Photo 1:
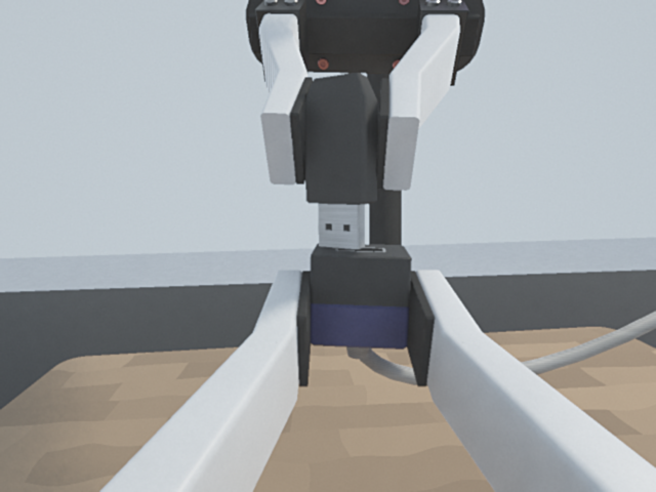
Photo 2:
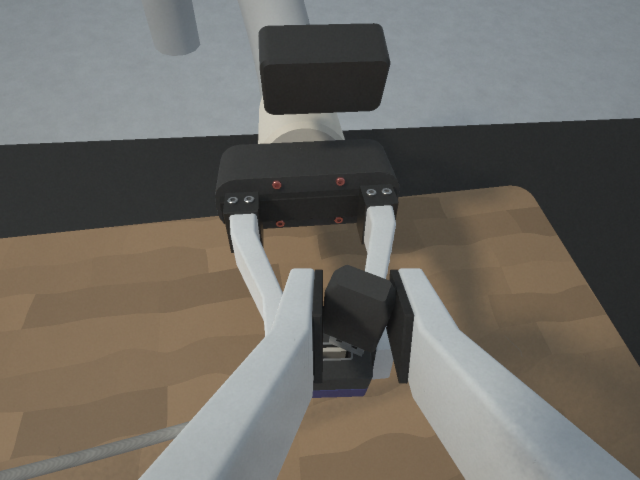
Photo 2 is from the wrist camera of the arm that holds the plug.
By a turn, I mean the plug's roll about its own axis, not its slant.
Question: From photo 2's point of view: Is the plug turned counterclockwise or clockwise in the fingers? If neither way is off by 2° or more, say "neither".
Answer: clockwise

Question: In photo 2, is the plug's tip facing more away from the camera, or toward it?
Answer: away
